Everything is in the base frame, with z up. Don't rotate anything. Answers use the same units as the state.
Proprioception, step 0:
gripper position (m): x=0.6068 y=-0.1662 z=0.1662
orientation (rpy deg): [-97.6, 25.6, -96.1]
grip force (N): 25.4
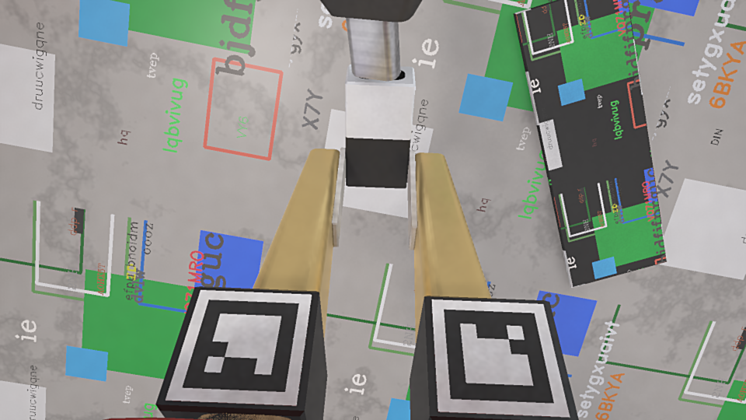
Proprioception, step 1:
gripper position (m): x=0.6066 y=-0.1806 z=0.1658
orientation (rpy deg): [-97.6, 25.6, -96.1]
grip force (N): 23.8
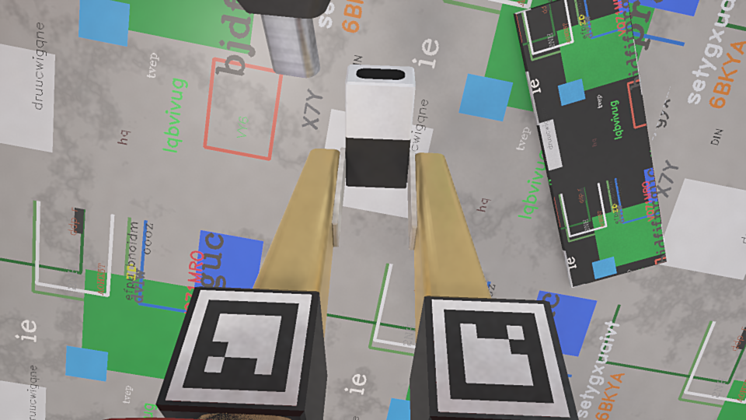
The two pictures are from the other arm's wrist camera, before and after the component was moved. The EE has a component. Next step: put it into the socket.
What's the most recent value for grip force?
23.8 N
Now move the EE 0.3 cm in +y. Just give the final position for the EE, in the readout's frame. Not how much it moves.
x=0.6066 y=-0.1776 z=0.1658
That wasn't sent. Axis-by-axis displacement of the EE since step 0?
x=-0.0002 y=-0.0144 z=-0.0004
